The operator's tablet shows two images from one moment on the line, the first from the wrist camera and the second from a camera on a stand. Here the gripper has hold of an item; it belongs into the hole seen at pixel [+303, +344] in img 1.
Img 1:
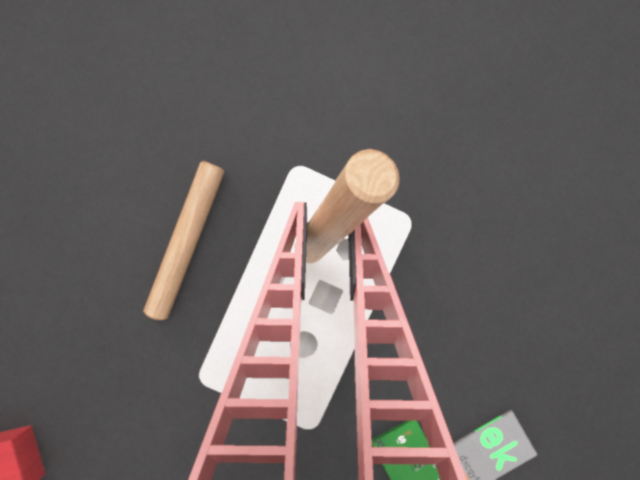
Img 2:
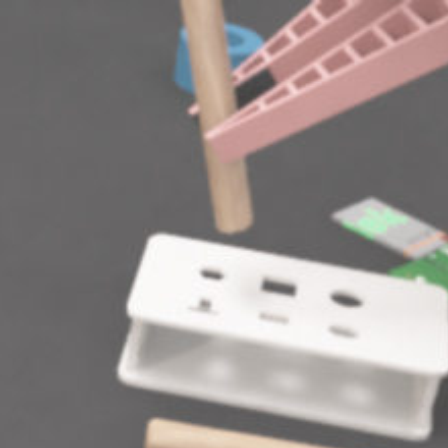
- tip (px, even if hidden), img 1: [309, 248]
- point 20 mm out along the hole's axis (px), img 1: [302, 360]
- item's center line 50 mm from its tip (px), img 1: [346, 206]
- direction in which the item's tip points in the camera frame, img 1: [-0.20, 0.19, 0.96]
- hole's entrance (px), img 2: [347, 298]
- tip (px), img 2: [235, 226]
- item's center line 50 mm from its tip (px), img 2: [209, 59]
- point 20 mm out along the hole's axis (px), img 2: [361, 241]
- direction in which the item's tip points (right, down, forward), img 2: [0.20, 0.84, 0.50]
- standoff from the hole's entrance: 24 mm
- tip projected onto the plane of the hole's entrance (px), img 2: [221, 298]
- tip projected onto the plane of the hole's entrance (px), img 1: [310, 244]
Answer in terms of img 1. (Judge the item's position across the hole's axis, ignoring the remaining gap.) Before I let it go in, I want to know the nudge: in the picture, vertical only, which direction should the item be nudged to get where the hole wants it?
Down
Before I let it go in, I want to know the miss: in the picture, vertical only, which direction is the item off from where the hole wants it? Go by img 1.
Up
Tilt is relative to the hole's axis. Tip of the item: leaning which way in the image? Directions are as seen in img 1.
Left
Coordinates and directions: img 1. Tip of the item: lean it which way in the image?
Right
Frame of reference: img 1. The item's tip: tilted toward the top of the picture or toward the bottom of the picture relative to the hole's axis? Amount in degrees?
down, 15 degrees
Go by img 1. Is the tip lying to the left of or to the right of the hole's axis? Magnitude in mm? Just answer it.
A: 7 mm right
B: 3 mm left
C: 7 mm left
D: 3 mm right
D
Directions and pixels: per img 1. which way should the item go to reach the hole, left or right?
left
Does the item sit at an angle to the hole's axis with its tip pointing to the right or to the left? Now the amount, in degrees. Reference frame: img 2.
right, 18 degrees
